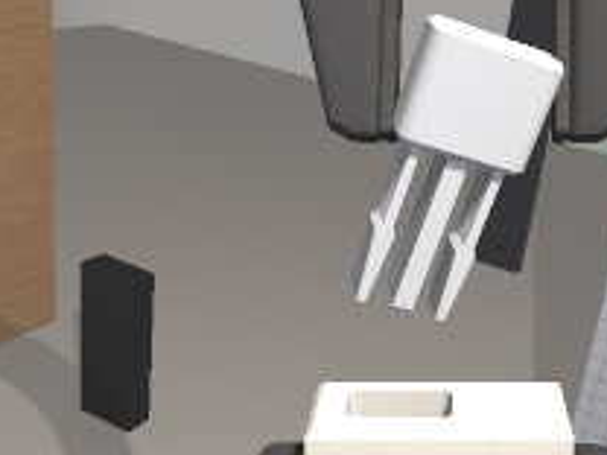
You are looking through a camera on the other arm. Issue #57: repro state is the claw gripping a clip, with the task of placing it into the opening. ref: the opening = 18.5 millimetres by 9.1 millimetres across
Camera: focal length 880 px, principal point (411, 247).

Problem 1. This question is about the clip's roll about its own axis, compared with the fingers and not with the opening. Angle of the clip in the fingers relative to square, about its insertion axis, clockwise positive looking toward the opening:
-15°

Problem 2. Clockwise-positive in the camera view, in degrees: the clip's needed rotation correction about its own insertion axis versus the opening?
11°

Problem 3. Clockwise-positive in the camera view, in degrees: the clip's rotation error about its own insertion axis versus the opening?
-11°

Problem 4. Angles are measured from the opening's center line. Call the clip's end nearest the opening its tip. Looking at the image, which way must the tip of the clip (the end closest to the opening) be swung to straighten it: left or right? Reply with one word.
right

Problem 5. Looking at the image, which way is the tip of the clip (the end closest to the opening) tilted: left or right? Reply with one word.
left

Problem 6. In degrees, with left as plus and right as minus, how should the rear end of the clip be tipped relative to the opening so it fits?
+20°
